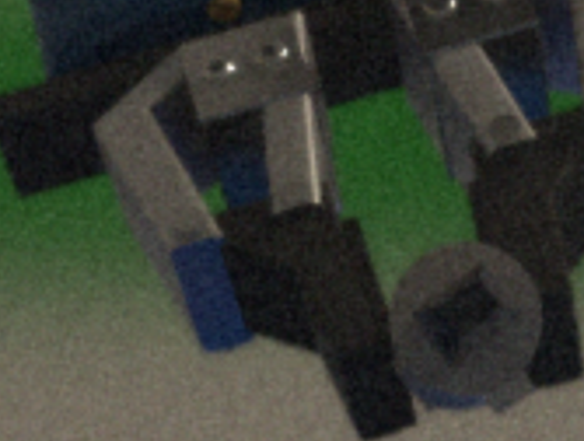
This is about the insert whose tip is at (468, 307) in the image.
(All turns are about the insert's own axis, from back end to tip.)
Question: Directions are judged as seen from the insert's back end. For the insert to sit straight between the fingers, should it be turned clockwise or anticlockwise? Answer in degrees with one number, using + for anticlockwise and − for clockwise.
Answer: 20.8

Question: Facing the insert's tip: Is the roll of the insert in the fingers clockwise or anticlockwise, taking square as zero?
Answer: anticlockwise

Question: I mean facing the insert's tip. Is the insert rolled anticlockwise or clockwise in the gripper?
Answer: anticlockwise

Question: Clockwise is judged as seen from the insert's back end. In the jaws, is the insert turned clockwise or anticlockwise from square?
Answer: clockwise

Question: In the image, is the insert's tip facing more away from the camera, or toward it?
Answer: toward
